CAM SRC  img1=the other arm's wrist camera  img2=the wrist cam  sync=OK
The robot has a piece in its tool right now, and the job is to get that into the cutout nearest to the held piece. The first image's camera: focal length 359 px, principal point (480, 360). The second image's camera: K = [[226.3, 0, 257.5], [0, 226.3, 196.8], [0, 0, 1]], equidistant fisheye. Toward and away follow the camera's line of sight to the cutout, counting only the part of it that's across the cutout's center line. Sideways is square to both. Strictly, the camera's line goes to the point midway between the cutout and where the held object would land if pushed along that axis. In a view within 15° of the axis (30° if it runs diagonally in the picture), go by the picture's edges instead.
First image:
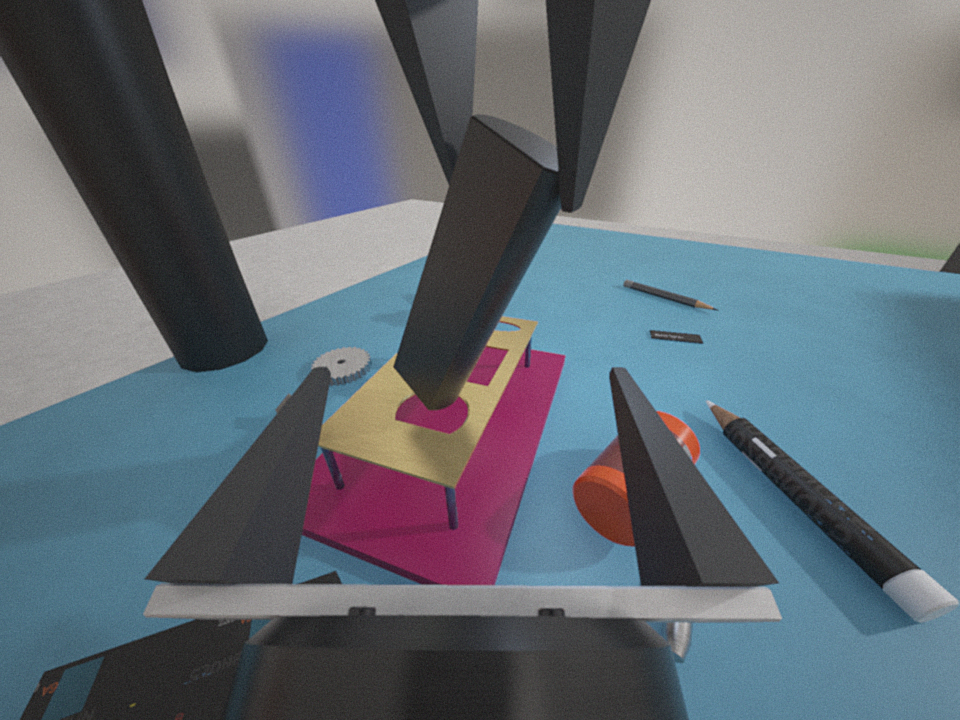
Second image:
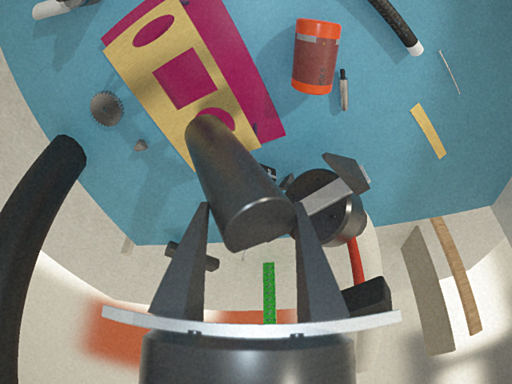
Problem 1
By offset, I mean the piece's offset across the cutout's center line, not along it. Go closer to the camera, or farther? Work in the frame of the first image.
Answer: Closer.
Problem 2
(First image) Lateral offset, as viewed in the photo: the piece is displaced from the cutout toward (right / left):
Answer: Left
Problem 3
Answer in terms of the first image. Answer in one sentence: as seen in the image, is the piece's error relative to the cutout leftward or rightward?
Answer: Its error is leftward.
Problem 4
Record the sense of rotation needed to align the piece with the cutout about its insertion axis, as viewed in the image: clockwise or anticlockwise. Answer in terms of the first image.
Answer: anticlockwise
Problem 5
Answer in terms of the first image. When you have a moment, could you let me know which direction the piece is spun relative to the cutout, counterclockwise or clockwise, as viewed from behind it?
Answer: Clockwise
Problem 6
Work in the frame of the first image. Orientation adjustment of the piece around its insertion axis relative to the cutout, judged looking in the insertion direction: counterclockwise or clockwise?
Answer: counterclockwise
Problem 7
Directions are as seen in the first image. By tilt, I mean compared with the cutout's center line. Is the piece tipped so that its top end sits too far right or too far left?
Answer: right
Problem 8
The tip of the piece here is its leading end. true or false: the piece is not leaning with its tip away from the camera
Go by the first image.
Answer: false
